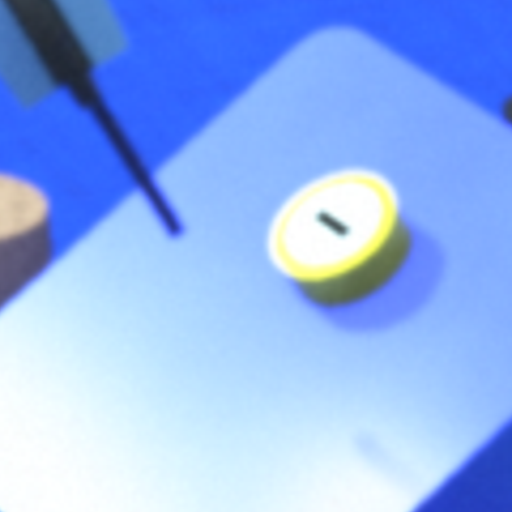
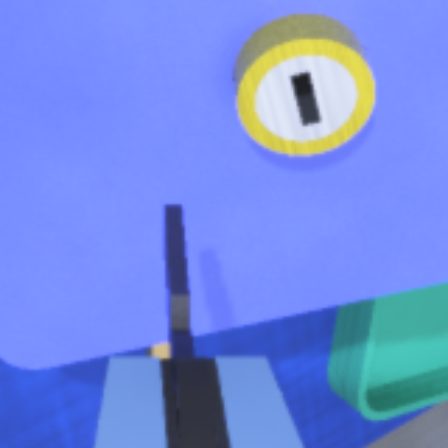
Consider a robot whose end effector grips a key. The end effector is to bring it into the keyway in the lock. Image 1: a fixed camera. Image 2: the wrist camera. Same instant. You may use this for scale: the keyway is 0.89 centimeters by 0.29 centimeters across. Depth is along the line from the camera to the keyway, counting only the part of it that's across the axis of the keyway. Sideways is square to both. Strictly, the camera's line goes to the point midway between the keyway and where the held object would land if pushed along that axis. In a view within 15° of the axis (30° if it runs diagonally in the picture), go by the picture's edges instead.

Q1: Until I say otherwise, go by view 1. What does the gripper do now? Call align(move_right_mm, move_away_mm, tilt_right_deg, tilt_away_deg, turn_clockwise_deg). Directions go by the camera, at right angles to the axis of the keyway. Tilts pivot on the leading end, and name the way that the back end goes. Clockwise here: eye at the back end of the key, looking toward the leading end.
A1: align(19.7, 5.0, 0, 2, -17)
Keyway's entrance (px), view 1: (332, 223)
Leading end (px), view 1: (177, 230)
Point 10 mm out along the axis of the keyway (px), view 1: (305, 178)
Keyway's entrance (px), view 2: (306, 99)
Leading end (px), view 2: (172, 211)
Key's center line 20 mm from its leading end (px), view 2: (179, 318)
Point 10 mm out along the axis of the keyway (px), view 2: (314, 138)
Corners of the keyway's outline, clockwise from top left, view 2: (289, 75), (309, 70), (321, 121), (302, 126)
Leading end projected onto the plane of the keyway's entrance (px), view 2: (168, 132)
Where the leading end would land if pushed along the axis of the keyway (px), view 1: (231, 315)

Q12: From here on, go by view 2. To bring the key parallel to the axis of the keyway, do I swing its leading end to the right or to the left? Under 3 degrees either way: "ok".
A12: ok
